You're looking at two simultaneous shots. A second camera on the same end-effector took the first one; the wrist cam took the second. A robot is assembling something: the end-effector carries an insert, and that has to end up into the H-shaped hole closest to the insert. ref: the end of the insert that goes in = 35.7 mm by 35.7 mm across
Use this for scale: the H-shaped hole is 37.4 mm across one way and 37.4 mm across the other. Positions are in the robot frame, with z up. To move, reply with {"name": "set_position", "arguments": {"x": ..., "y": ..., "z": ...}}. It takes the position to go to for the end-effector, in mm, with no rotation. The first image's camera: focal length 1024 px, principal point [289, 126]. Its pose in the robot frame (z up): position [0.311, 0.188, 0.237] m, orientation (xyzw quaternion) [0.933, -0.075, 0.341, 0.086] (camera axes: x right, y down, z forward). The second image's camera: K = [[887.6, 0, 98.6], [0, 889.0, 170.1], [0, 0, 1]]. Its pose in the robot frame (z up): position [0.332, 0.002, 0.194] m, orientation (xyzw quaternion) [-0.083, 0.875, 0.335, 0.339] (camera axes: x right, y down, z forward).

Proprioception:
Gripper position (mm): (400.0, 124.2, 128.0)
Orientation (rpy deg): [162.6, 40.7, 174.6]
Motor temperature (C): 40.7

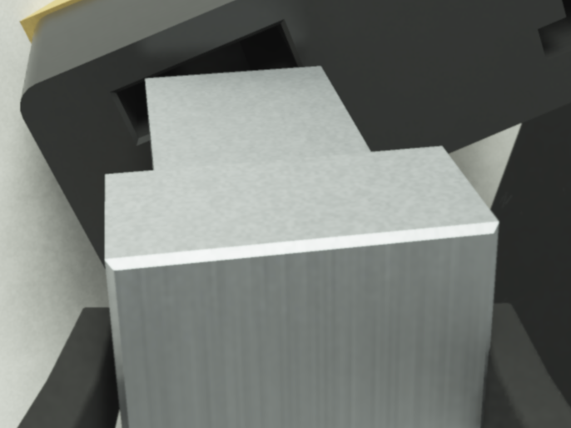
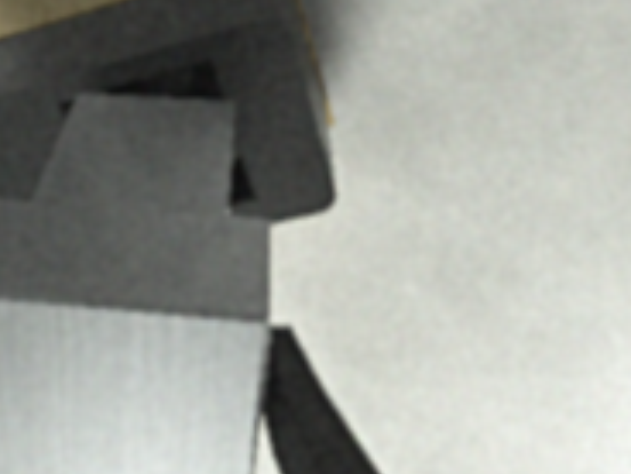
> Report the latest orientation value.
[162.6, 40.7, 174.6]

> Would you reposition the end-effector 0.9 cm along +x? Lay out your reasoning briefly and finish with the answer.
Now at (400.0, 124.2, 128.0)
Move by (9.0, 0.0, 0.0)
x: 400.0 + 9.0 = 409.0
y: 124.2 + 0.0 = 124.2
z: 128.0 + 0.0 = 128.0
So: {"name": "set_position", "arguments": {"x": 409.0, "y": 124.2, "z": 128.0}}
